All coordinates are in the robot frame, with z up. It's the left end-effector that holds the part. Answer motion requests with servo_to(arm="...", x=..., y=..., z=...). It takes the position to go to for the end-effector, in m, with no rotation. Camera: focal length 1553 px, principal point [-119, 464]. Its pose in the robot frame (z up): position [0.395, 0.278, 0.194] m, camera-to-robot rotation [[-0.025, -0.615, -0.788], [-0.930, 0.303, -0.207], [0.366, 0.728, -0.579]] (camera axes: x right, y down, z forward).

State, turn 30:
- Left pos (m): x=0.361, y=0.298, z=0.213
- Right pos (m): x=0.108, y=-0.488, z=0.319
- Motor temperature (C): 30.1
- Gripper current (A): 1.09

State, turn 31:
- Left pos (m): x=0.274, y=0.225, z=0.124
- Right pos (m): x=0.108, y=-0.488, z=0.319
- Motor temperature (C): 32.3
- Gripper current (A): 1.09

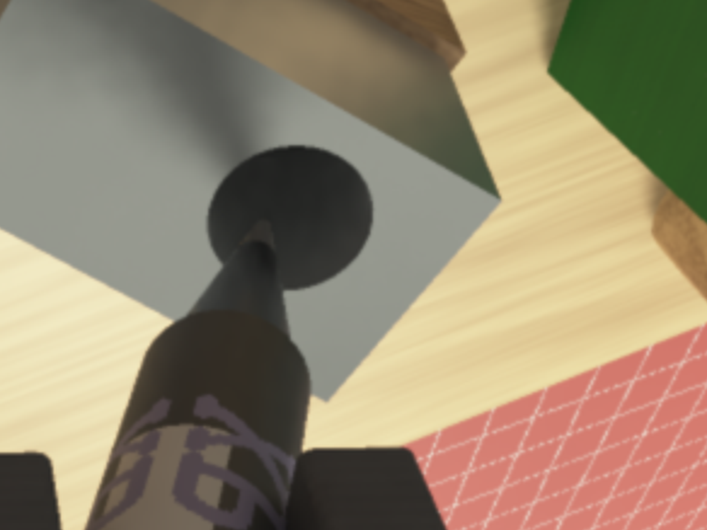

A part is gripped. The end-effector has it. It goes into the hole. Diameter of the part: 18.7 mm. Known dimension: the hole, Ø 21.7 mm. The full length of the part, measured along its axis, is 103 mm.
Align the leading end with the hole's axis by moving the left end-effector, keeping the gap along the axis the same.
servo_to(arm="left", x=0.274, y=0.222, z=0.126)
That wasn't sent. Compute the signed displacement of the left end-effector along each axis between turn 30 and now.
x=-0.087, y=-0.073, z=-0.089
